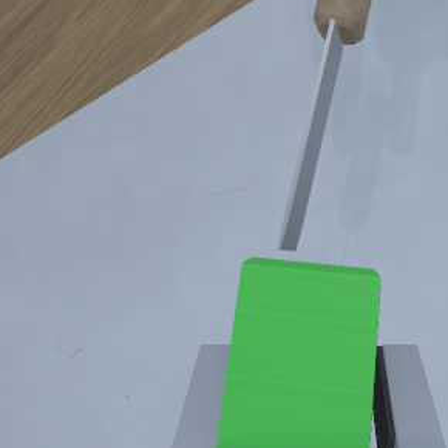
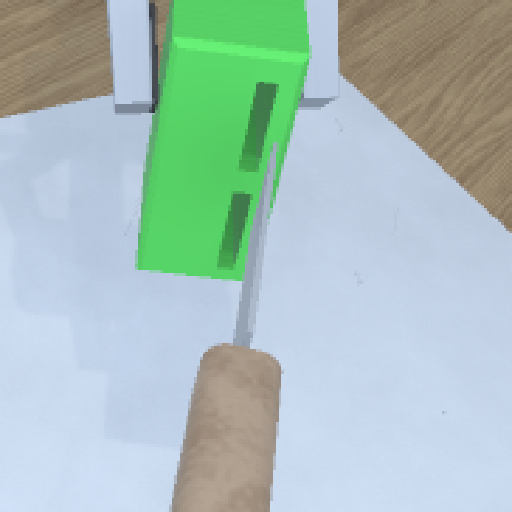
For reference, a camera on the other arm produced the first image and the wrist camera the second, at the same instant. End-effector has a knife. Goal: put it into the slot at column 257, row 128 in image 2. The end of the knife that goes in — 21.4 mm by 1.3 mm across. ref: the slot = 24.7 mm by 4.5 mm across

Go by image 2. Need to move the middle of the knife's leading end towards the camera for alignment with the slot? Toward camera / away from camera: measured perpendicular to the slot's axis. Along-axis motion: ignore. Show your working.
Image 2: leading end at (264, 181), slot at (257, 128)
Image 1: leading end at (287, 250), slot at (292, 267)
Let g be the gap along the axis, d the offset away from image 2's camera, and s the offset to the right in image 2
s ≈ 1.1 mm
In image 2 it looks 11.9 mm out along the axis: 0.61 g + 0.79 d = 11.9
In image 1 it looks 4.2 mm out along the axis: 1.0 g - 0.07 d + 0.01 s = 4.2
Solving: g = 5.0 mm, d = 11.2 mm
Final answer: yes
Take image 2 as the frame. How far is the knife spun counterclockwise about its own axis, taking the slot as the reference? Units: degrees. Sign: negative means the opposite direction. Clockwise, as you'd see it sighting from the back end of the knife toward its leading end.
-2
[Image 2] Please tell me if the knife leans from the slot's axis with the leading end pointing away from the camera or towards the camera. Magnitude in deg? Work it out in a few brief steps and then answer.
If it were straight, the knife would be seen about 40° from end-on
It's seen about 33° from end-on
Its back end leans 40 - 33 = 7° towards the camera, so its leading end points away from the camera
Final answer: away, 7 degrees
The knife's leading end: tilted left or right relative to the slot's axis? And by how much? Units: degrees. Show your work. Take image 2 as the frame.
Leading end at (264, 181)
50 mm back along its center line: (243, 332)
If it were straight, that would be at (274, 358)
The difference has a component of 29.0 px left
At about 5.51 px/mm, that's 29.0 / 5.51 = 5.3 mm
Its back end leans asin(5.3 / 50) = 6° that way, so its leading end points right
Final answer: right, 6 degrees
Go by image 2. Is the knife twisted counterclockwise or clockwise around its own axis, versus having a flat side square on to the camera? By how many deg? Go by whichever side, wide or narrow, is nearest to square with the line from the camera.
clockwise, 6 degrees
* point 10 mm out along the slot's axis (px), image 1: (297, 226)
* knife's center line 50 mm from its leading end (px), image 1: (328, 73)
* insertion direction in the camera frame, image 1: [-0.11, 0.94, -0.31]
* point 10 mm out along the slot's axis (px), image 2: (258, 157)
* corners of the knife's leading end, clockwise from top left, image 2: (273, 141), (276, 141), (256, 220), (253, 219)
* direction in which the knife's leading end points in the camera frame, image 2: [0.13, -0.50, 0.86]
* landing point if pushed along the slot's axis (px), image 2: (264, 167)
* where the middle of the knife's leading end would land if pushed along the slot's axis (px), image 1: (285, 269)
